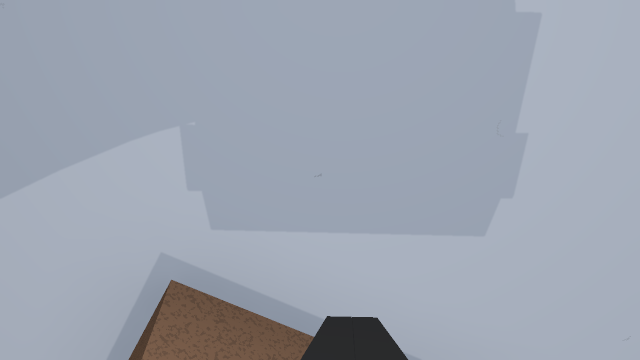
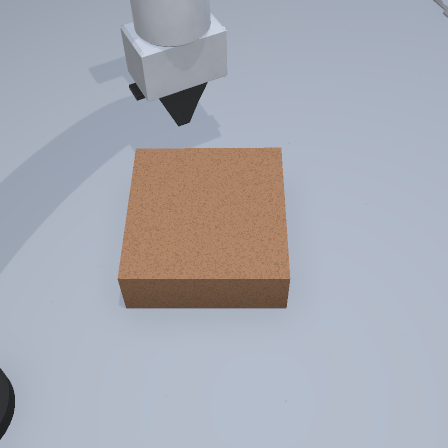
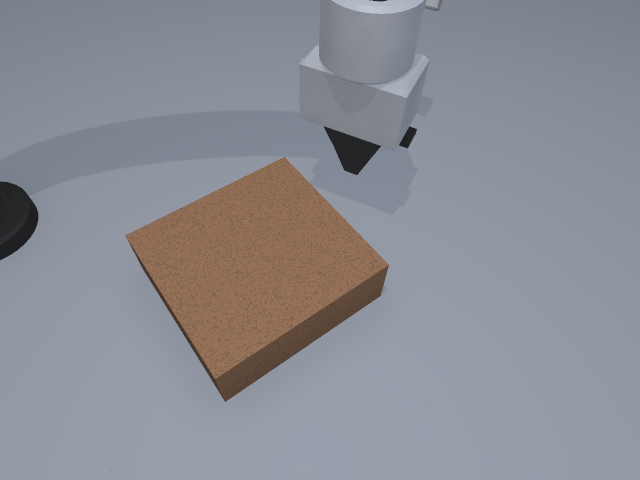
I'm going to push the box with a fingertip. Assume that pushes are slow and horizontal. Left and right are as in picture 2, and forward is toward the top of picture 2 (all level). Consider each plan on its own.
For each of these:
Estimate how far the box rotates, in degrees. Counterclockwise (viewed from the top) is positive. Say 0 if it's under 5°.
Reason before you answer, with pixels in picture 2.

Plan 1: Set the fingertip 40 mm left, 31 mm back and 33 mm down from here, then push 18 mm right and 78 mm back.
Center of mass: [207, 224]
Path: [147, 164] to [158, 219]
Looking along the push, its line passes 45 mm right of the center of mass.
Pushing on the right turns it counterclockwise.
Answer: 23

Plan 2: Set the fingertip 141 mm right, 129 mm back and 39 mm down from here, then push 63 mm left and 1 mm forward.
Center of mass: [207, 224]
Path: [319, 236] to [256, 236]
The line of the push goes through the center of mass.
That leaves almost no lever to turn it.
Answer: 0
